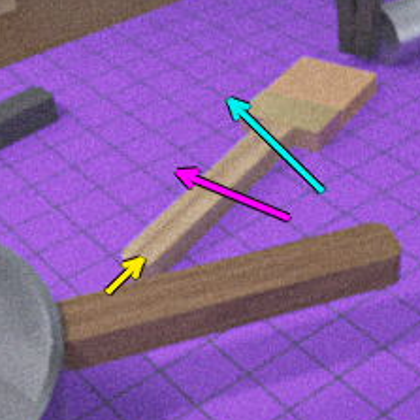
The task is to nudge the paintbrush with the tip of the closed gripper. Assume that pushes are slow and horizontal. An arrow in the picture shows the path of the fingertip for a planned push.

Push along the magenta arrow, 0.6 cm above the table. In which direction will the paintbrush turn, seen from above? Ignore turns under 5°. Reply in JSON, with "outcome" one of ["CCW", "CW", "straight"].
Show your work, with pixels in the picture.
The push goes from [287, 217] to [179, 172].
In the picture, it goes mostly left.
The center of mass is at [272, 138].
The push's line passes below the center of mass.
Pushing left, below the center of mass, turns it clockwise.
Answer: {"outcome": "CW"}
